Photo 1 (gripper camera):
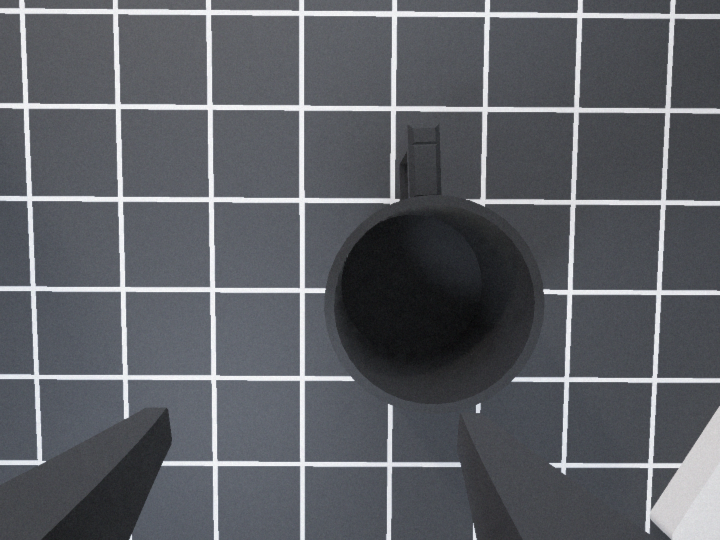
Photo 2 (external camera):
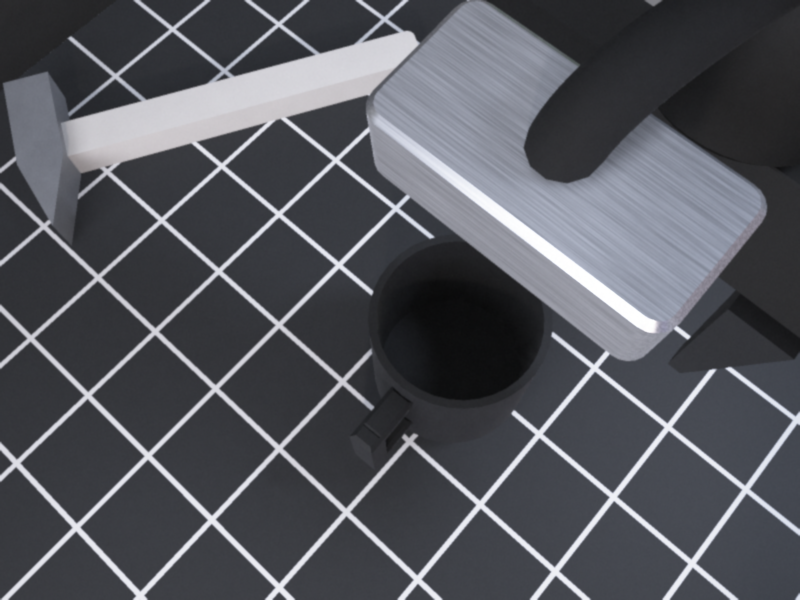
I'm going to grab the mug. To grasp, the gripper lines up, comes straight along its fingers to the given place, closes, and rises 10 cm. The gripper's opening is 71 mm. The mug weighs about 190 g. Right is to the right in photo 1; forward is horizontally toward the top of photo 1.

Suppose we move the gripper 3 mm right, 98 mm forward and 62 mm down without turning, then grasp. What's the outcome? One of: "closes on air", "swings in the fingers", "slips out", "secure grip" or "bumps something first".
closes on air

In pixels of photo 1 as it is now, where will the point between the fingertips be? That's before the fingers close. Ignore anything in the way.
[337, 94]

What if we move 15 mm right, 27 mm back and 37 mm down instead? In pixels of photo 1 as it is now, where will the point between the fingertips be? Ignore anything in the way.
[372, 461]

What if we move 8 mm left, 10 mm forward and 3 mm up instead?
[279, 389]

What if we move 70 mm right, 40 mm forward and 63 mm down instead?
[518, 255]

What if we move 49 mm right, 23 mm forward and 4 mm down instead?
[508, 331]
